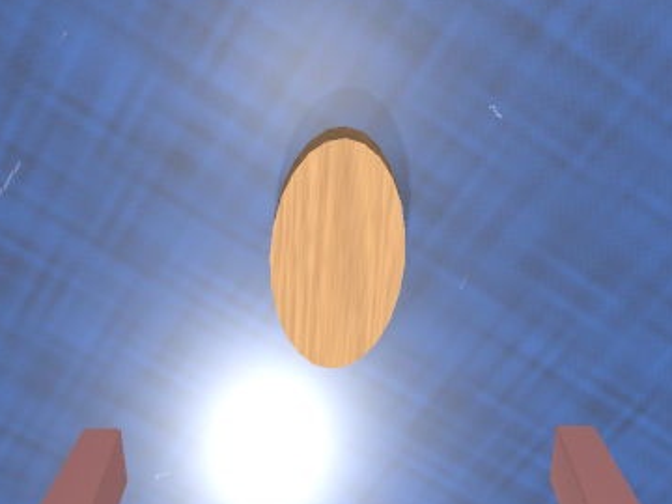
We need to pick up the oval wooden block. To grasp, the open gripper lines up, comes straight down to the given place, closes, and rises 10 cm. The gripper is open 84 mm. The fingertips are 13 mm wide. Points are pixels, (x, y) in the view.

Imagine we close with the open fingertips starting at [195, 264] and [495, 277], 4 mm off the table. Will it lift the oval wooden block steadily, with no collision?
Yes.
